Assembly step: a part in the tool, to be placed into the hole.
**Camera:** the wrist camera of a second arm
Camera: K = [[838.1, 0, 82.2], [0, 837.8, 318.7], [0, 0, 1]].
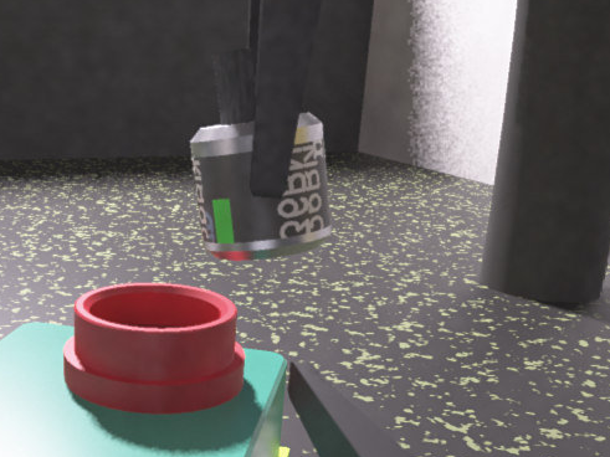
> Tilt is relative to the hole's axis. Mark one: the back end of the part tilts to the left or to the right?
left
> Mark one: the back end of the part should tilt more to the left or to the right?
right
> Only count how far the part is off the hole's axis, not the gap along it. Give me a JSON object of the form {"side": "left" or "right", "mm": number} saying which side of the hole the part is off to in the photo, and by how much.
{"side": "right", "mm": 20}
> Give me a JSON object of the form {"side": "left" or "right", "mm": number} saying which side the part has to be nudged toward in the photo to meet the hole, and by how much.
{"side": "left", "mm": 20}
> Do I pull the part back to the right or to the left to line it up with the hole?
left
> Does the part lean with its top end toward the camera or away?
away
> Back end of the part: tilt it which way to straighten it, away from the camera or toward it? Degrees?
Toward the camera, 5°
